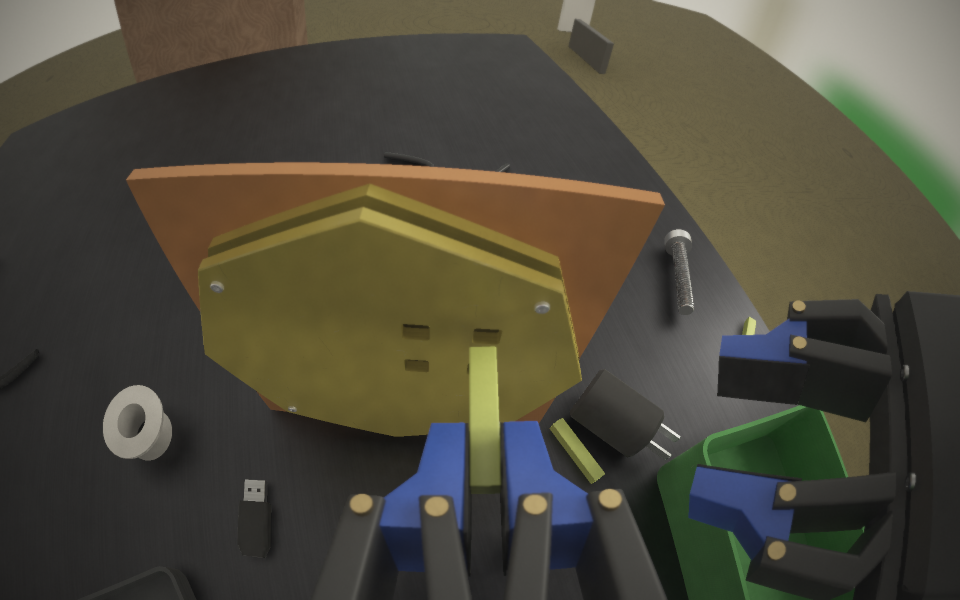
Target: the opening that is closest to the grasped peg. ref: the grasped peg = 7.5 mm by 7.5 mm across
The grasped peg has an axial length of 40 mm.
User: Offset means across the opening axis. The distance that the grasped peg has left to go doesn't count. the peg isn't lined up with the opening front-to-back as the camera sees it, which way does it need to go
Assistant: back, away from the camera

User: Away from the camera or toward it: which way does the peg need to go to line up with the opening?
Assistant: away

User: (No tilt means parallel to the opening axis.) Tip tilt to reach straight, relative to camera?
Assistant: 3.7° toward the camera.

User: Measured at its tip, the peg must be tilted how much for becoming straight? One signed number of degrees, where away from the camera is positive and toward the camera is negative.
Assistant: -3.7°

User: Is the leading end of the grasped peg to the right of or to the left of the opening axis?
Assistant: left

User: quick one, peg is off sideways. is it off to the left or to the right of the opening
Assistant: to the left
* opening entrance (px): [486, 336]
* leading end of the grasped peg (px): [482, 353]
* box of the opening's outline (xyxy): [471, 328, 502, 344]
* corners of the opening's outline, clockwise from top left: [474, 328], [502, 329], [498, 344], [471, 343]
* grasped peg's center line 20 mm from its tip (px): [484, 417]
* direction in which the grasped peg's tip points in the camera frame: [-0.01, -0.76, 0.65]
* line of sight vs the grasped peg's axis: 56.6°

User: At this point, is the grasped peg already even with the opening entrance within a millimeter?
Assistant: no
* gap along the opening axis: 8.3 mm
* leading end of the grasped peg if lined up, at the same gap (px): [487, 360]
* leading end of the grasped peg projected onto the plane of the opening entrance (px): [482, 329]
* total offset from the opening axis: 4.3 mm
